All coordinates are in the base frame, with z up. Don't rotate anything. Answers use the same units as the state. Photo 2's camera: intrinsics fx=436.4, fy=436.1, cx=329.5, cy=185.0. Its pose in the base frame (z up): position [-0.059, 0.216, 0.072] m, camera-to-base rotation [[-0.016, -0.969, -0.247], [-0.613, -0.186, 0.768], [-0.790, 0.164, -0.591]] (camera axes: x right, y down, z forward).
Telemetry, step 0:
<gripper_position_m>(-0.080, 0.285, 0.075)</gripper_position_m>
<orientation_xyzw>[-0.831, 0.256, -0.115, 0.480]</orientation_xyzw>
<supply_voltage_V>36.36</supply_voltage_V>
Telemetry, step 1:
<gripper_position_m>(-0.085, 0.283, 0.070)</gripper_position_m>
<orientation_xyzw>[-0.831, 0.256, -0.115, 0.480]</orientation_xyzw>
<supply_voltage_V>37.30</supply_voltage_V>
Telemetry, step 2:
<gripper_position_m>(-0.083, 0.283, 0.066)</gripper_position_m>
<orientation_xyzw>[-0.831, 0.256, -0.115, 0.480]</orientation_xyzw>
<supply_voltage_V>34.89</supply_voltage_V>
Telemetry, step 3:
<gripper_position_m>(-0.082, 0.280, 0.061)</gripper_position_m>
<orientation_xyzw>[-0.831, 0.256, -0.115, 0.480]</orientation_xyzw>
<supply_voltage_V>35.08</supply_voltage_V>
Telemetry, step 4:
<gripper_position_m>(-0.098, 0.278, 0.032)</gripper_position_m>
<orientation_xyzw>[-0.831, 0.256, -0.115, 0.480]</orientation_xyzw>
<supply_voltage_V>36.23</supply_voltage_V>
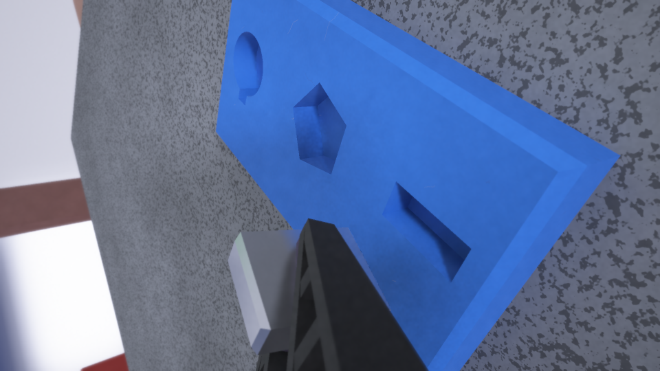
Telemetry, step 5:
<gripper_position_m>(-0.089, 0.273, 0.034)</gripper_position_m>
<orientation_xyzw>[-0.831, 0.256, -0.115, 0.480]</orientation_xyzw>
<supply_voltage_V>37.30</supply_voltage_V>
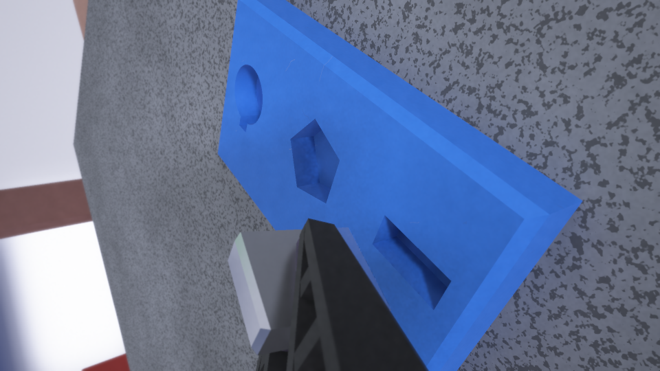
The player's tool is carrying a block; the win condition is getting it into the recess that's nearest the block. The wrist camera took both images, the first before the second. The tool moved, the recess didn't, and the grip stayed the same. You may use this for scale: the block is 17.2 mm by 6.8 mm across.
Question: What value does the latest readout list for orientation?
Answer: [-0.831, 0.256, -0.115, 0.480]

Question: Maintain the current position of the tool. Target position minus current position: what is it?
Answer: (0.000, 0.000, 0.000)

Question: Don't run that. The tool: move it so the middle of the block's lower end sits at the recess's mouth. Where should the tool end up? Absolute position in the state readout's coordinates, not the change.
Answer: (-0.090, 0.274, 0.022)
